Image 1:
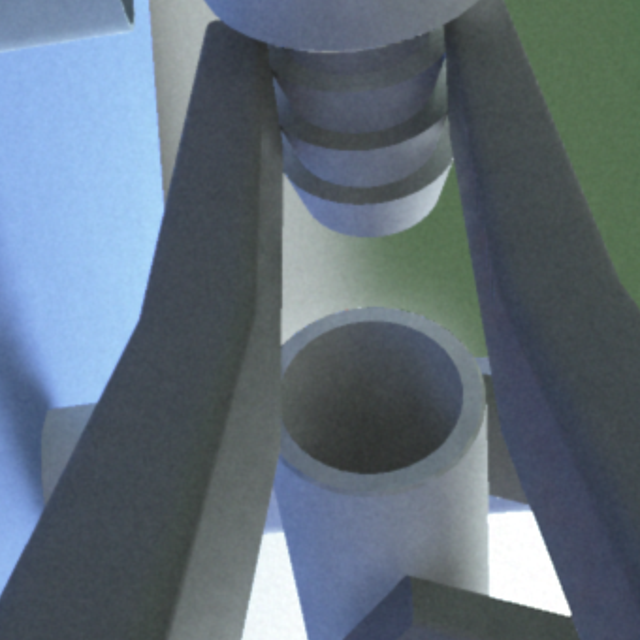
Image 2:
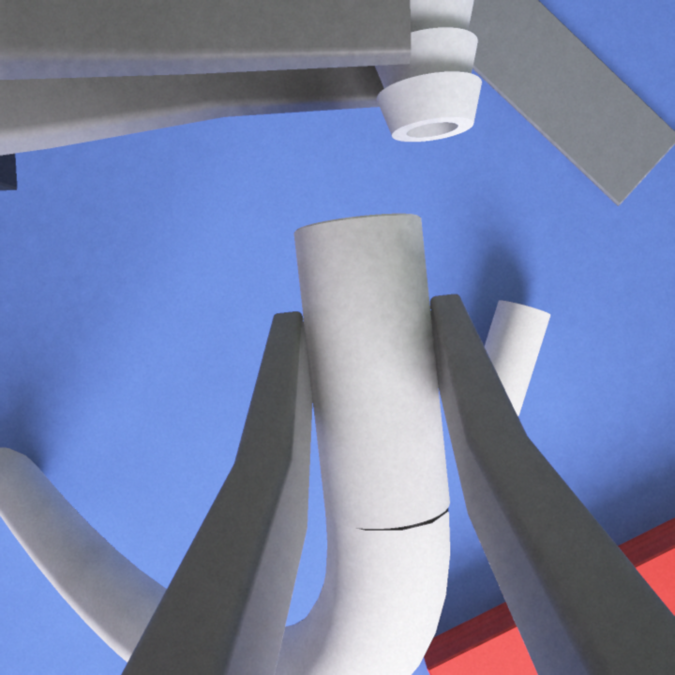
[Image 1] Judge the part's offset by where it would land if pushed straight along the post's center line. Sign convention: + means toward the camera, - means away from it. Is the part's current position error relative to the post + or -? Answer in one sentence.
The error is +.

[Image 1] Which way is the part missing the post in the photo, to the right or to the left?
It's missing it to the left.
